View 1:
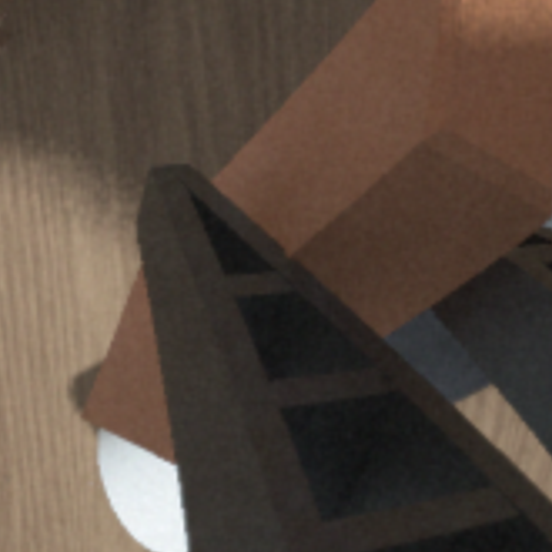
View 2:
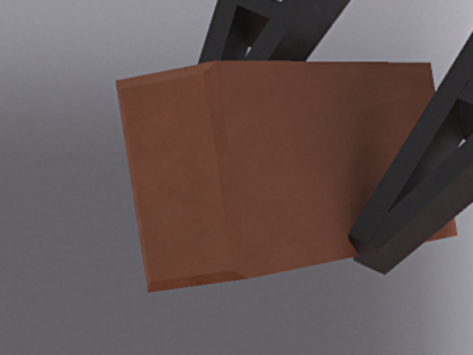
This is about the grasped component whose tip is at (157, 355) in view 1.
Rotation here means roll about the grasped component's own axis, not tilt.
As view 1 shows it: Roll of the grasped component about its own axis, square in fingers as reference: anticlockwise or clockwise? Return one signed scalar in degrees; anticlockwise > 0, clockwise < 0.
-31.2
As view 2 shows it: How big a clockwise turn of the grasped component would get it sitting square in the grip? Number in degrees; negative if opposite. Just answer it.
31.2
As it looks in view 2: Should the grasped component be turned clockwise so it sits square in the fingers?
yes
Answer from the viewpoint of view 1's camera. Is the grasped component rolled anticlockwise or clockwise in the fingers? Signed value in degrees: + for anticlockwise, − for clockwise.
-31.2
